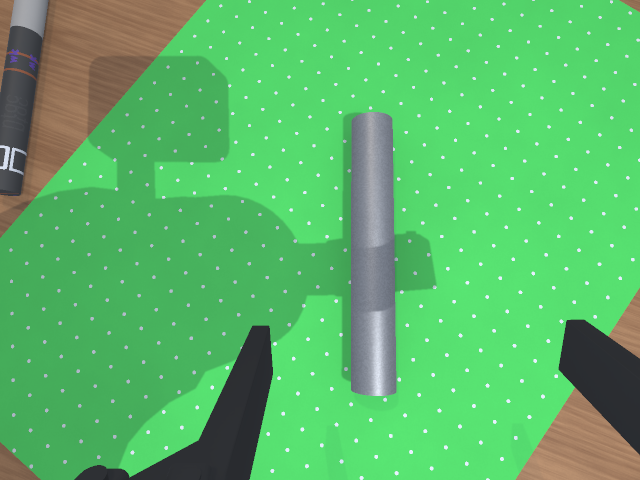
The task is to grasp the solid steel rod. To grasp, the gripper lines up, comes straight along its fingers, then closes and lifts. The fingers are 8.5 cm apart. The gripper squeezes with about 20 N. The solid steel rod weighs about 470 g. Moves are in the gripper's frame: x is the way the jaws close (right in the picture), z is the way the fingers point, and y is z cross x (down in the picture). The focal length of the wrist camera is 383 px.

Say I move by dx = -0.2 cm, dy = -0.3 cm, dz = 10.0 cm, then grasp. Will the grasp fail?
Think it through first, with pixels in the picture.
Open fingertips: (293, 242) and (450, 238)
Their height above the table: 1.0 cm
Way in: clear.
The fingers overlap it by 1.8 cm from their tips.
Width at the pads: 2.3 cm
Once gripped, the pads press on it head-on.
Weight: about 470 g
Center of mass: (372, 249)
The pads can hold that.
Answer: No

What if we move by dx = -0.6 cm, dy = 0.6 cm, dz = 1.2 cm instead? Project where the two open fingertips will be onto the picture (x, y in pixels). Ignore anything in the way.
(261, 344) and (520, 340)

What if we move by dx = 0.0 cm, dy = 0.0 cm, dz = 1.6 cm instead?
(278, 323) and (533, 318)

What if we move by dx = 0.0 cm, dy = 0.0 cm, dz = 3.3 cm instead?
(283, 301) and (510, 296)

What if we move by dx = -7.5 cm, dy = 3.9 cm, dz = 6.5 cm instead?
(143, 348) and (315, 345)

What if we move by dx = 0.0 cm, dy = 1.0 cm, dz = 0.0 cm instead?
(273, 379) and (557, 375)
